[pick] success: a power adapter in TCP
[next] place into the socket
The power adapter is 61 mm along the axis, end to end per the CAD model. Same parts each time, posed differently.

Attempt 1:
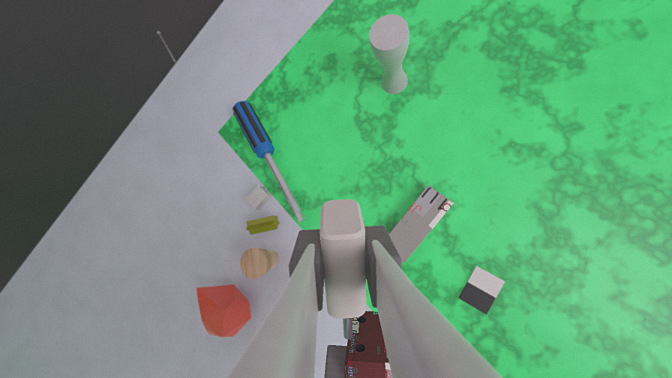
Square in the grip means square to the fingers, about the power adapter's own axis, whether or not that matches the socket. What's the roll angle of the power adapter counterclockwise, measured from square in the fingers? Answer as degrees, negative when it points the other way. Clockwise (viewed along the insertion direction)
0
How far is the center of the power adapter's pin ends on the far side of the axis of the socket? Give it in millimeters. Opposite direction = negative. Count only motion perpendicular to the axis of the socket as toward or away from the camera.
1
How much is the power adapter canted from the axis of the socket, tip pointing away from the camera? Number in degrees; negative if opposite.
10
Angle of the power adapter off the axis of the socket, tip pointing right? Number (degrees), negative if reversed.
0
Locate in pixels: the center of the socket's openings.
(361, 332)
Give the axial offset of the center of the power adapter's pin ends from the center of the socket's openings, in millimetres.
7 mm

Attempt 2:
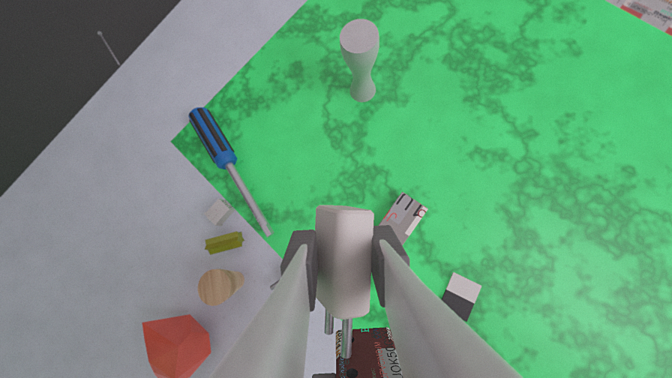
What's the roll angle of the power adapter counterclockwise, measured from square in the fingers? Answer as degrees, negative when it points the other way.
23
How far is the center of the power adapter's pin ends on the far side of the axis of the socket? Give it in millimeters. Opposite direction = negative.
2
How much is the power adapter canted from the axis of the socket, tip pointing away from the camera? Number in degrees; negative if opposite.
-10
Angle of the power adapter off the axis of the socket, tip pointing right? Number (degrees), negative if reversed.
-6
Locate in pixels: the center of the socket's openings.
(350, 355)
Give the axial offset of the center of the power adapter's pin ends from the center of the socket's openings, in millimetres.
4 mm

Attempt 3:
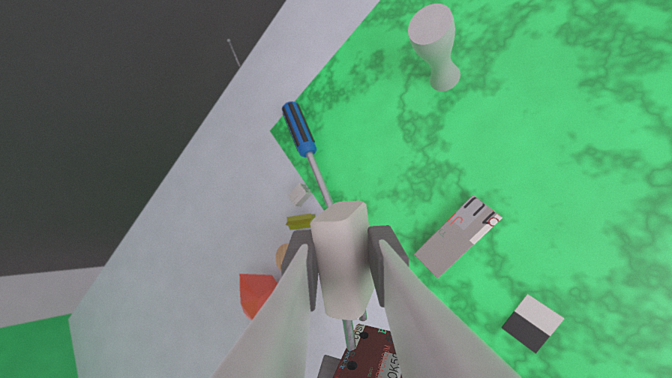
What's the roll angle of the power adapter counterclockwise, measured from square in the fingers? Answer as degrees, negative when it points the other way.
-22
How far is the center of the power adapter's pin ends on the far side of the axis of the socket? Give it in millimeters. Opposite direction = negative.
0
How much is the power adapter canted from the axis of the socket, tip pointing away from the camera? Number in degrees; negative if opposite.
-2
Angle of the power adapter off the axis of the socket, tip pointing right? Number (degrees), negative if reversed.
5
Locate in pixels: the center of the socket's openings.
(358, 349)
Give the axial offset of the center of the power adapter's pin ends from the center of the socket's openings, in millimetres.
10 mm

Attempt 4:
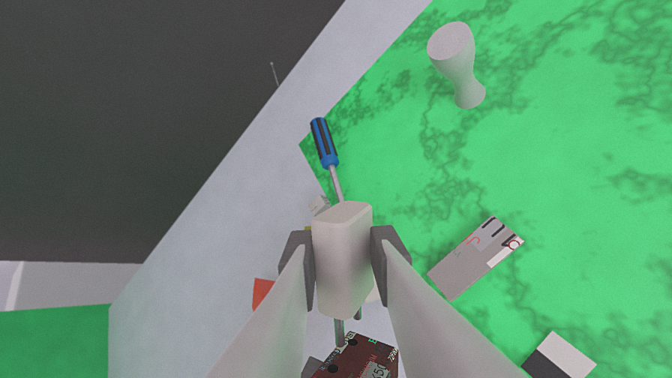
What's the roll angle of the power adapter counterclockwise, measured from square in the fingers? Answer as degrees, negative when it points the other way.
-30
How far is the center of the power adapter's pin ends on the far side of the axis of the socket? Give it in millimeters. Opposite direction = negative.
6
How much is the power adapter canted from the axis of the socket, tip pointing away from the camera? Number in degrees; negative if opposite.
5
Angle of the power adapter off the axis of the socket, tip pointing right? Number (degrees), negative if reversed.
2
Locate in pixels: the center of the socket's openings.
(343, 354)
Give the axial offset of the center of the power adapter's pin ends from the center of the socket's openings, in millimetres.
8 mm

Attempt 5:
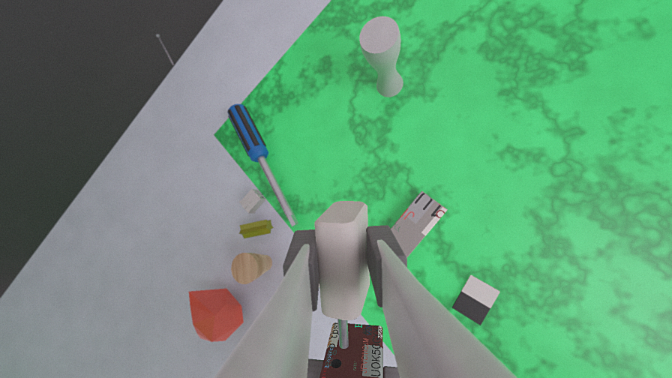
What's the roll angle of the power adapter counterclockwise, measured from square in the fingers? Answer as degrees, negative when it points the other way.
-17
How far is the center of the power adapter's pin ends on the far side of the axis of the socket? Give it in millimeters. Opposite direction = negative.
-1
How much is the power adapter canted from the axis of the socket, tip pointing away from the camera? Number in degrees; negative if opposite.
0
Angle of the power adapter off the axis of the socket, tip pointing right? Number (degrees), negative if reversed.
0
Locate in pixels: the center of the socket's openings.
(339, 347)
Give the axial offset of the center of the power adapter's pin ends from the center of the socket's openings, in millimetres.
10 mm

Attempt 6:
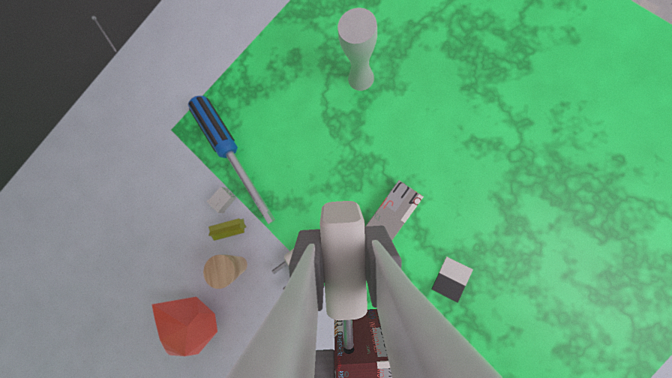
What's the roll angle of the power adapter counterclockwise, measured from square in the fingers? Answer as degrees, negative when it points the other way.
0
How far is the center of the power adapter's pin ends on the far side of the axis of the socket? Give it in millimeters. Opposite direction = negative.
0
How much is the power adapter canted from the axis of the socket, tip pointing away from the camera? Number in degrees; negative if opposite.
0
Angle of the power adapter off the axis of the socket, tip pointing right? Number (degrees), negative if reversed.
0
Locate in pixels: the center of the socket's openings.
(347, 333)
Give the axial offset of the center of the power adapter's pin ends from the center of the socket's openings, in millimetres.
2 mm

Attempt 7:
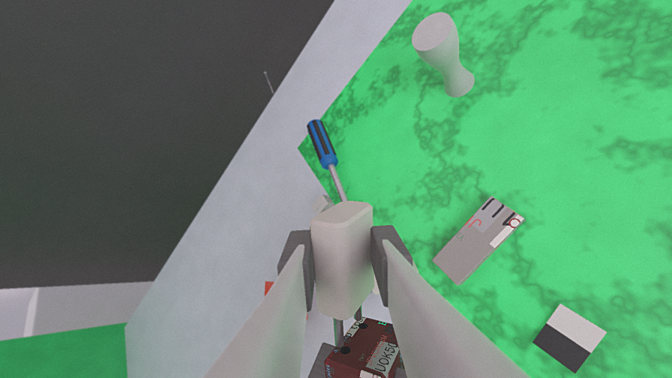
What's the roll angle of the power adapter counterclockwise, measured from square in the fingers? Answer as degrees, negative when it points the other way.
-31
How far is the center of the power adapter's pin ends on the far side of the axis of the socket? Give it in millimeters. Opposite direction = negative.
0
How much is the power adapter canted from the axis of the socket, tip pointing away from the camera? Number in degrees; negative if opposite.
6
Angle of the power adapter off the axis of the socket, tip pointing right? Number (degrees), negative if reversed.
-2
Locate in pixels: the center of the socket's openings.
(354, 337)
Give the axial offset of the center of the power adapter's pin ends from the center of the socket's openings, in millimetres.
4 mm

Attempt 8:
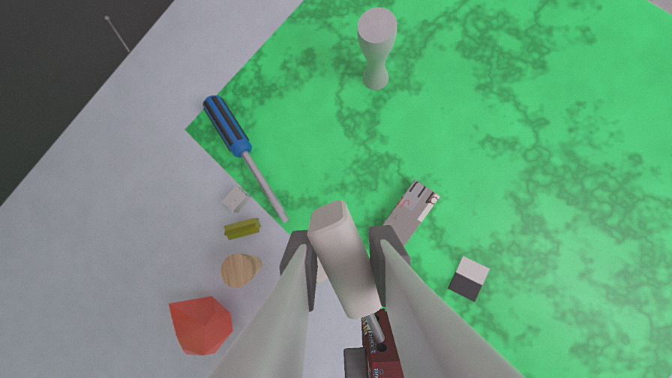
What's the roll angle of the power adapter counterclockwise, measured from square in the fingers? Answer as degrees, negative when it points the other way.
0
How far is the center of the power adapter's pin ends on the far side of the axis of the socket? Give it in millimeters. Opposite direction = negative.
0
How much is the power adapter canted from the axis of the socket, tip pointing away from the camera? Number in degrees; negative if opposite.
3
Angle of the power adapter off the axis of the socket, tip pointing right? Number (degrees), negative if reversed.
20
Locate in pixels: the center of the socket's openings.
(377, 331)
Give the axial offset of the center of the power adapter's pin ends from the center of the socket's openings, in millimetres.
4 mm
